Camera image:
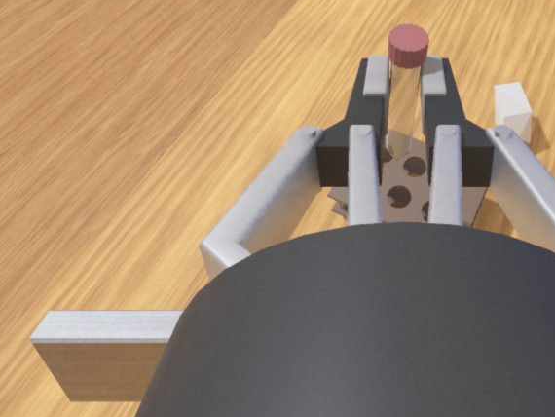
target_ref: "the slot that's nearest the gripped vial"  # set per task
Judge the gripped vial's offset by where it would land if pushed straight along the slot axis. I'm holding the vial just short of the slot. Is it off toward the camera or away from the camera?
It's off toward the camera.
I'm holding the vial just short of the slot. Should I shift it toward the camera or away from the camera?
I should shift it away from the camera.
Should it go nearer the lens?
No
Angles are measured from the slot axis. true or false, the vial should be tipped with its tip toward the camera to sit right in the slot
false
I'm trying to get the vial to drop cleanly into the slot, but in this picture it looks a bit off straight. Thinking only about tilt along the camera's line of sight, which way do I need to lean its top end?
Toward the camera
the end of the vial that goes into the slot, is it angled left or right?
left
